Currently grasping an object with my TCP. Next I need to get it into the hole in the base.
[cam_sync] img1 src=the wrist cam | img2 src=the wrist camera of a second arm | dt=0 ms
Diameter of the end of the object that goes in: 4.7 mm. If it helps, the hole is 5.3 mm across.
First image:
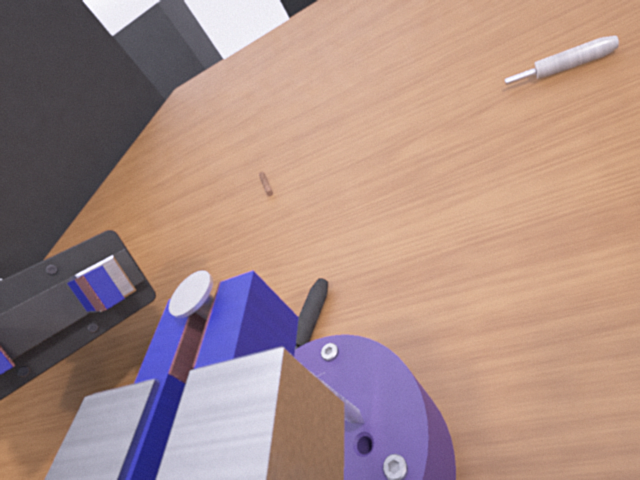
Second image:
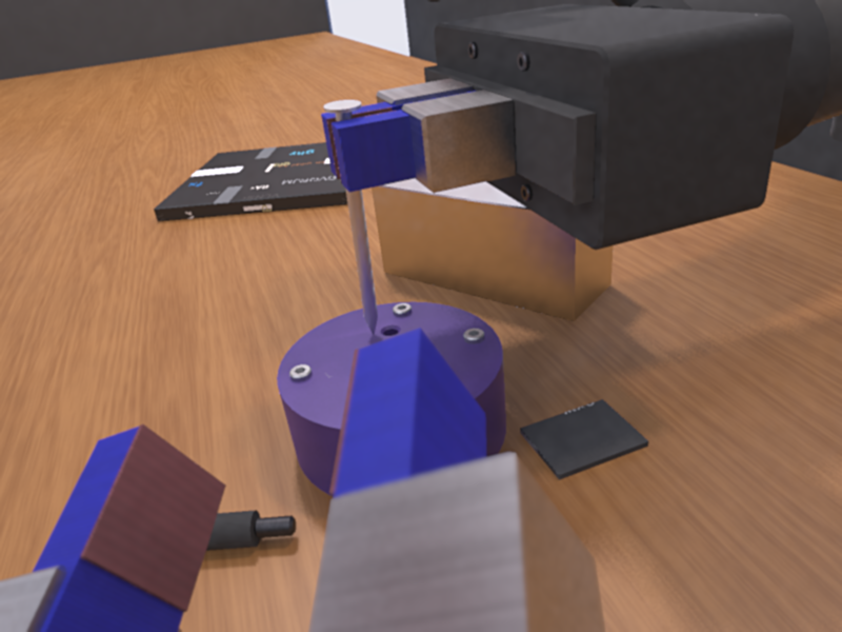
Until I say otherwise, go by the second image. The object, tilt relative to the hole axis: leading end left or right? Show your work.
Leading end at (373, 334)
50 mm back along its center line: (354, 195)
If it were straight, that would be at (349, 193)
The difference has a component of 4.8 px right
At about 3.34 px/mm, that's 4.8 / 3.34 = 1.4 mm
Its back end leans asin(1.4 / 50) = 2° that way, so its leading end points left
Final answer: left
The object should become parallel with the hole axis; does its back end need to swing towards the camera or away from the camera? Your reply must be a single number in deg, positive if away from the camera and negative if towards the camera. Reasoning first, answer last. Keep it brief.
If it were straight, the object would be seen about 59° from end-on
It's seen about 57° from end-on
Its back end leans 59 - 57 = 2° towards the camera, so its leading end points away from the camera
Final answer: 2
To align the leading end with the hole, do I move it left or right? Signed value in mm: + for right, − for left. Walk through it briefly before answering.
Leading end at (373, 334), hole at (390, 330)
Gap along the axis ≈ 0.2 mm
Pushed straight in, it lands at (373, 334)
Its miss has a component of 17.5 px left
Scale that way ≈ 2.93 px/mm
Offset = 17.5 / 2.93 = 6.0 mm
Final answer: 6.0
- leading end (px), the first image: (363, 423)
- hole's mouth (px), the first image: (363, 444)
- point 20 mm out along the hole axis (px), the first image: (333, 419)
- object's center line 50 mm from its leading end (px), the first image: (268, 352)
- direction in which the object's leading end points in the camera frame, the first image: [0.52, 0.62, 0.59]
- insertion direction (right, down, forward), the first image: [0.48, 0.65, 0.59]
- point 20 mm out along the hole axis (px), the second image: (382, 278)
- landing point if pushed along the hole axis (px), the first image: (364, 423)
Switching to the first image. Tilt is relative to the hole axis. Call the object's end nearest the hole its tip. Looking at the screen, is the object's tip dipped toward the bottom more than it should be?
No
